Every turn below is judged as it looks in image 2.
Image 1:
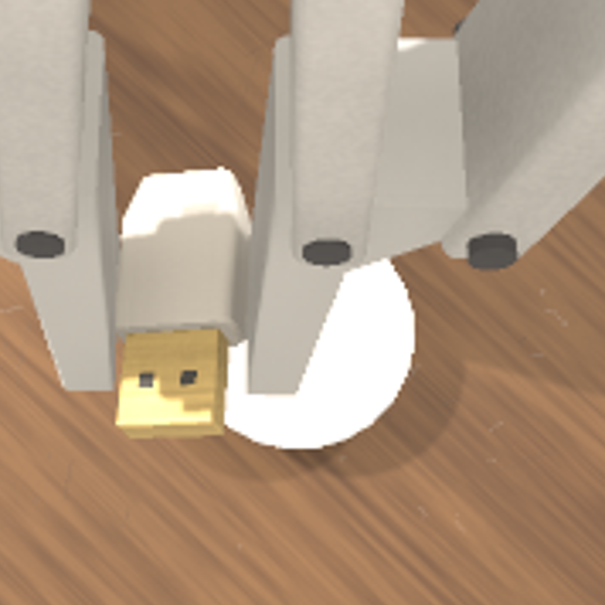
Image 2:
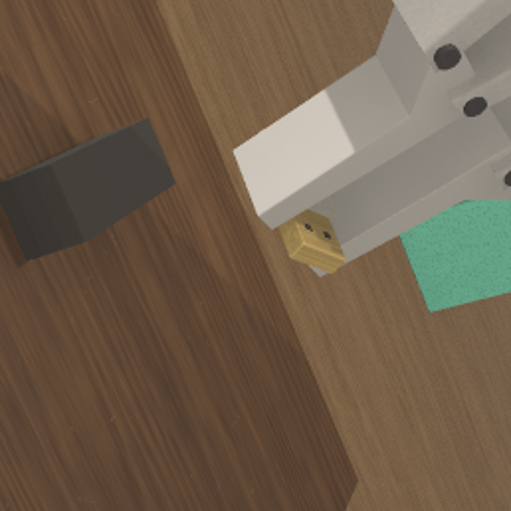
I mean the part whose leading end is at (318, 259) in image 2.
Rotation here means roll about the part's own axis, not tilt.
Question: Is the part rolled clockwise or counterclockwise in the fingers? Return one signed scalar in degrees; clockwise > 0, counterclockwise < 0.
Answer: -20
